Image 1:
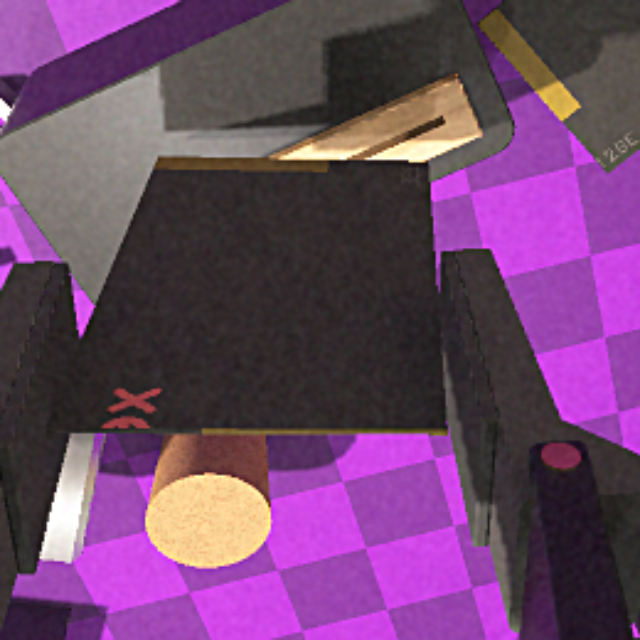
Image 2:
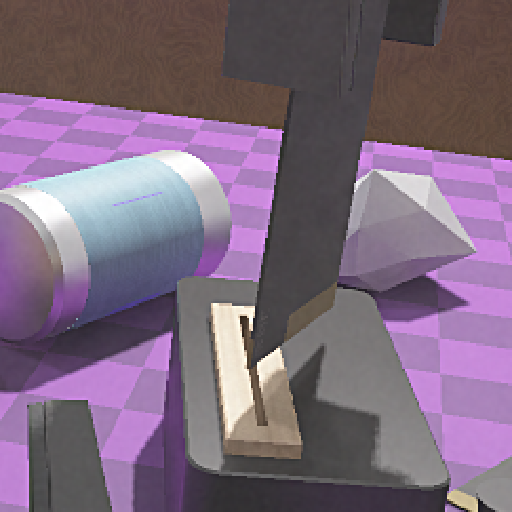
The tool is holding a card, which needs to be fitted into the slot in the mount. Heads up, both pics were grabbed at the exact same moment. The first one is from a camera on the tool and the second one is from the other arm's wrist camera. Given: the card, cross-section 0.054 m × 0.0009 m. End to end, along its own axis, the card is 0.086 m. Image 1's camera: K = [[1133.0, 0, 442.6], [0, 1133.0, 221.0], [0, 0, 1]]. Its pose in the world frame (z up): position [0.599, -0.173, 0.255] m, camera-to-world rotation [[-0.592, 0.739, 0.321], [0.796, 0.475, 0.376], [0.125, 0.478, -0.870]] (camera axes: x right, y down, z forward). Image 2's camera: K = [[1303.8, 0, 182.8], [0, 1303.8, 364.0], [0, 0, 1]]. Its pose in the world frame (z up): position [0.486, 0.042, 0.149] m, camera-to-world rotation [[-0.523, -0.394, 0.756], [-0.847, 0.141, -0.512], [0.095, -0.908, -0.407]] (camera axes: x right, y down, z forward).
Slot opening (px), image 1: (324,173)
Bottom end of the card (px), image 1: (294,160)
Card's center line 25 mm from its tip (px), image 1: (284,218)
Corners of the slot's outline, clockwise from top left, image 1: (205,221), (441,116), (444,124), (210,228)
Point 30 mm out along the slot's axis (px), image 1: (329,244)
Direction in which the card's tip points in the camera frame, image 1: [-0.04, -0.47, 0.88]
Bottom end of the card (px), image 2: (292,335)
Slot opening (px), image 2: (252,365)
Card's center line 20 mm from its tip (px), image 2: (308,242)
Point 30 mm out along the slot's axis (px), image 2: (269,227)
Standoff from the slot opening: 6.1 mm
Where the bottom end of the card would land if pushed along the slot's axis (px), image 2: (289,362)
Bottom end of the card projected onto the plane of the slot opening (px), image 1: (294,147)
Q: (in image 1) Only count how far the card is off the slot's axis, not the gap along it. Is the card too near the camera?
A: Yes
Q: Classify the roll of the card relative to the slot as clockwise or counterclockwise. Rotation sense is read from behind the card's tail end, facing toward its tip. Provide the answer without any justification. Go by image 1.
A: Clockwise
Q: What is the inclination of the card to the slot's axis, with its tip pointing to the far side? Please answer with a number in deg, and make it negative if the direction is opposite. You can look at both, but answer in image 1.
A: 0
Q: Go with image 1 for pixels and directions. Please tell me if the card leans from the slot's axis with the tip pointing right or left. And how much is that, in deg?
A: Right, 5 degrees
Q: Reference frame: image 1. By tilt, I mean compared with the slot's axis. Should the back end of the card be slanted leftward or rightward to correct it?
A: It should be slanted rightward.
